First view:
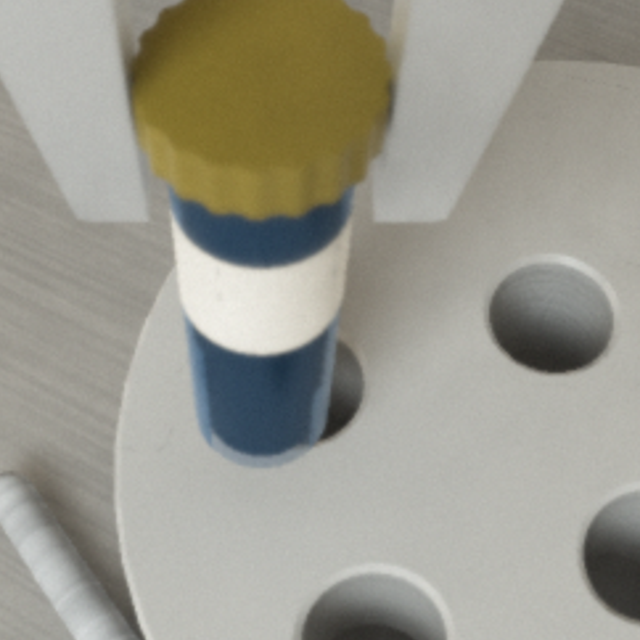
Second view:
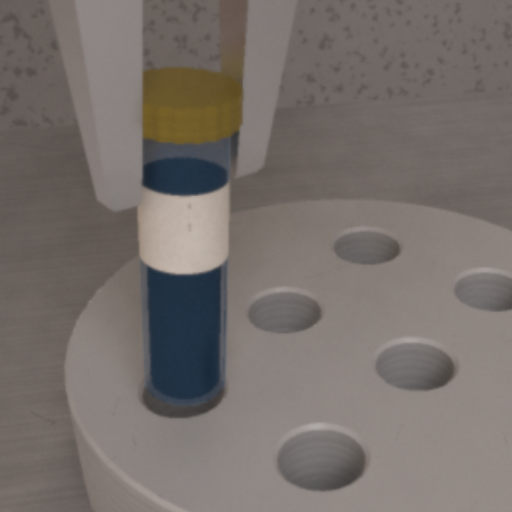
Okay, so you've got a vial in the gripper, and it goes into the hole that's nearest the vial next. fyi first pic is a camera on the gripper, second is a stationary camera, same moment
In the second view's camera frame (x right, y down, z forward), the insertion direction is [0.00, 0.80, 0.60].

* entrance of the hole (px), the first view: [298, 382]
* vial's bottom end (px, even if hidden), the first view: [261, 410]
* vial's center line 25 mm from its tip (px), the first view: [261, 319]
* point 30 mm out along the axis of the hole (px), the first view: [283, 272]
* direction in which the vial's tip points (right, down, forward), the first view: [0.00, 0.56, 0.83]
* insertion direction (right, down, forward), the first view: [0.09, 0.56, 0.82]
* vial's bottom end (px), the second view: [185, 383]
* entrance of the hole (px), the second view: [183, 388]
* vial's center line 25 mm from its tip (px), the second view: [184, 287]
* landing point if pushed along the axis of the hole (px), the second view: [188, 415]
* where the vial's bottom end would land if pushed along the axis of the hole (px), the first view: [267, 437]
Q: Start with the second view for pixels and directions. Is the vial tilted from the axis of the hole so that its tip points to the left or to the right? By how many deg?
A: 4.5 degrees left
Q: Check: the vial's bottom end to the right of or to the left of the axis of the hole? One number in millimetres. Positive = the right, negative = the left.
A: 1
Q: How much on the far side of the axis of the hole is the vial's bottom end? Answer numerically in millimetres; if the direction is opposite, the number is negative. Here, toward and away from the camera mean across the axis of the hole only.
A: -10
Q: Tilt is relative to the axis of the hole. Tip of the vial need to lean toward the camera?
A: No
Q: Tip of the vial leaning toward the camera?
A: Yes
